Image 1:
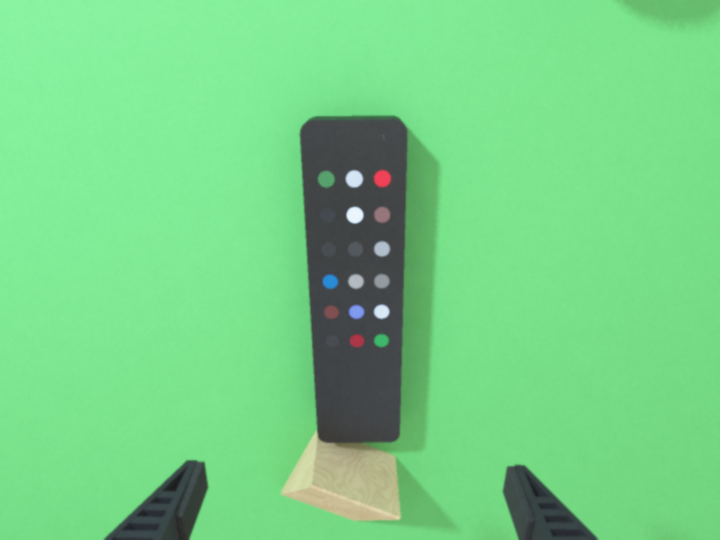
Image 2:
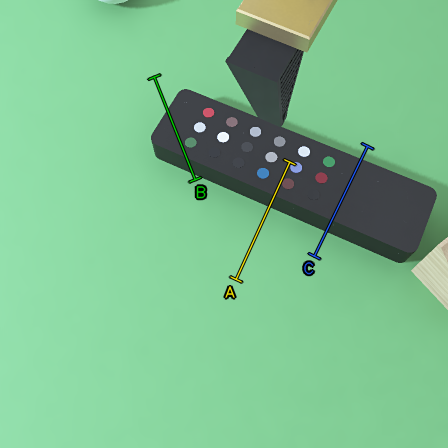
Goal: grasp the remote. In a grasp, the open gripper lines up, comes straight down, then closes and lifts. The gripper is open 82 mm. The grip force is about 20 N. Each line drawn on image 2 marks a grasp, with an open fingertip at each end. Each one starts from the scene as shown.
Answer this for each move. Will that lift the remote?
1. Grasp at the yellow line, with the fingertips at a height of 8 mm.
No.
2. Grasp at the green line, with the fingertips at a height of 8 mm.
No.
